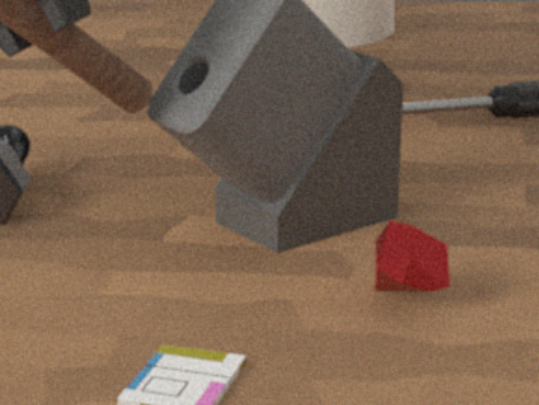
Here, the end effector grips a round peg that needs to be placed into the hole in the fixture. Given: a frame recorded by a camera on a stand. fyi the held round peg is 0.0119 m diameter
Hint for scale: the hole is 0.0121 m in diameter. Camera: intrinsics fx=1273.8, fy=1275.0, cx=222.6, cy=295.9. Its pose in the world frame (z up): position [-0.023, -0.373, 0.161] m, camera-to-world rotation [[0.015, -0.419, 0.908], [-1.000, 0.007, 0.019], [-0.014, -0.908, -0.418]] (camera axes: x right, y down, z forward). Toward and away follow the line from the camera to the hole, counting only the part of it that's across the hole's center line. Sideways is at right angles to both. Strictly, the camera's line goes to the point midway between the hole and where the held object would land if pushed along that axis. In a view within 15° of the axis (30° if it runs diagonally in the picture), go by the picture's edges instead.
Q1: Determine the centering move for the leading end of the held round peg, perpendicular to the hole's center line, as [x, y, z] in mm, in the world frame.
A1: [0.9, -11.7, 10.6]
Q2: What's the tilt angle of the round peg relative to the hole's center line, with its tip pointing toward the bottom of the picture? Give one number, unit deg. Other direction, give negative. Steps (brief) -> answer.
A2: Tip at (141, 99)
50 mm back along its center line: (24, 12)
If it were straight, that would be at (27, 4)
The difference has a component of 8.0 px toward the bottom of the picture
At about 3.54 px/mm, that's 8.0 / 3.54 = 2.3 mm
Its back end leans asin(2.3 / 50) = 3° that way, so its tip points toward the top of the picture
Answer: -3
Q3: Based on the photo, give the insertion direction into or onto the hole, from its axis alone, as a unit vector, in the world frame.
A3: [0.44, -0.59, -0.68]
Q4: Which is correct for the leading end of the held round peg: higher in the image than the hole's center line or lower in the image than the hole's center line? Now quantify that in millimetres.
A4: 15.4 mm lower
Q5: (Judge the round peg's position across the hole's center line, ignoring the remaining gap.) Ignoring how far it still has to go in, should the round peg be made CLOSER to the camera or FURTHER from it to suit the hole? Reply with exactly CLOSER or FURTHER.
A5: CLOSER
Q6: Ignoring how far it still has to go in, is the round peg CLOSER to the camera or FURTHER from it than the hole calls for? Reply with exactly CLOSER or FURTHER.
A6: FURTHER
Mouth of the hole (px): (191, 75)
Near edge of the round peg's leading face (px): (147, 104)
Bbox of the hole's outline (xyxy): [176, 59, 206, 92]
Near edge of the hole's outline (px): (200, 82)
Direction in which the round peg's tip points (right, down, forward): [0.62, 0.39, 0.68]
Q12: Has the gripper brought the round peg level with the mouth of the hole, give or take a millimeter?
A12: No
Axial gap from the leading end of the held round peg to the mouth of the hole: 6.3 mm
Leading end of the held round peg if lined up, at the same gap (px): (178, 64)
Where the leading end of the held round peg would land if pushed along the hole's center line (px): (154, 110)
